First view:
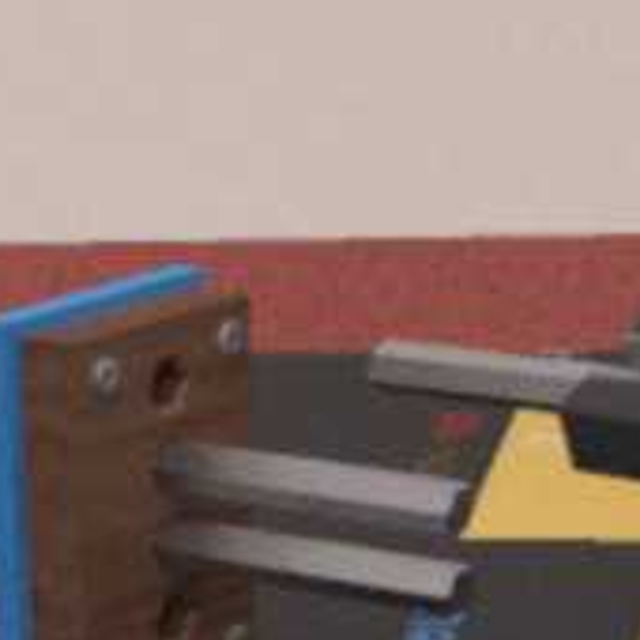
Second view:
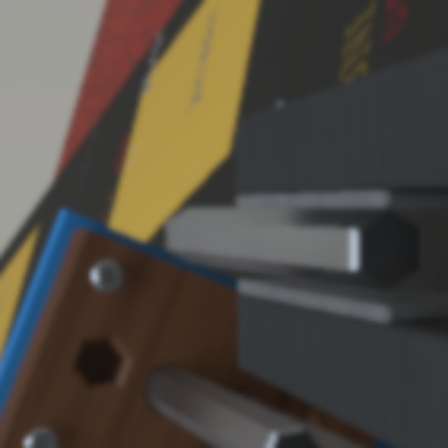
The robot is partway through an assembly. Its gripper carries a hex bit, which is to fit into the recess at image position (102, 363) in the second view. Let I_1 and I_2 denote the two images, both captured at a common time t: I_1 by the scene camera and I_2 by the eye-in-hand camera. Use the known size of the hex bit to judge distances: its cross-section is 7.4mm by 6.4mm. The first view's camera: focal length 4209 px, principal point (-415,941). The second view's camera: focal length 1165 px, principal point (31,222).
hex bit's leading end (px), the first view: (381,364)
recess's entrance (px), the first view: (169,385)
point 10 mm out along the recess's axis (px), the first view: (225,393)
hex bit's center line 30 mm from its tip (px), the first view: (559,387)
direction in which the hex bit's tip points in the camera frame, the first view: [-0.68, -0.20, 0.70]
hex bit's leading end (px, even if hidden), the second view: (187,234)
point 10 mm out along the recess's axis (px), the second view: (117,372)
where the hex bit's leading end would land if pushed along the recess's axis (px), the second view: (147,231)
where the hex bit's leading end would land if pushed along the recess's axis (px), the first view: (264,349)

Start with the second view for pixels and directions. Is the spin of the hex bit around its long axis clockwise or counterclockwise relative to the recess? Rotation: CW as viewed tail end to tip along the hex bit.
counterclockwise

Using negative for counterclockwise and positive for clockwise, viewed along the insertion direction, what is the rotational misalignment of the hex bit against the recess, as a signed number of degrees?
-23°

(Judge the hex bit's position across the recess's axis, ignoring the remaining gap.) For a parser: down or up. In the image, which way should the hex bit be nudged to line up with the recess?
down

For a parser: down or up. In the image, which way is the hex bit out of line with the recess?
up
